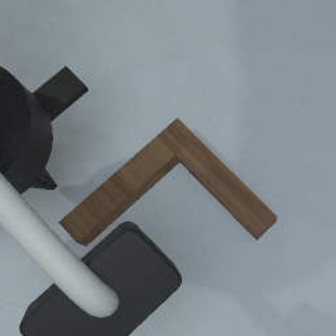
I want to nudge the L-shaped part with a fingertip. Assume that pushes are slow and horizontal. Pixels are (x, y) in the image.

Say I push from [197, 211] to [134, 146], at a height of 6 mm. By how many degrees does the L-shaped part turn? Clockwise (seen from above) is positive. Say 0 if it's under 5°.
0
